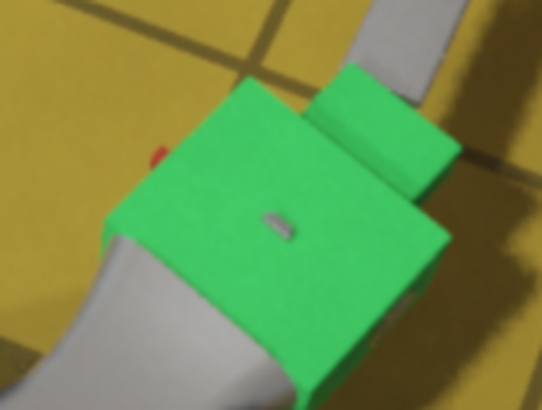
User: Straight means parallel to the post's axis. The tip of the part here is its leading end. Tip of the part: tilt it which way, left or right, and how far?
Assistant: 17° to the left

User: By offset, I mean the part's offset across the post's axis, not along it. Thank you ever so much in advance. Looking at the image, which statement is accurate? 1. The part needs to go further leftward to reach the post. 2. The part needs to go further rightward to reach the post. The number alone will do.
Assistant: 1

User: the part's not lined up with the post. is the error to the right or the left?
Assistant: to the right

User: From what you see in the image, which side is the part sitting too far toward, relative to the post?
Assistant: The right
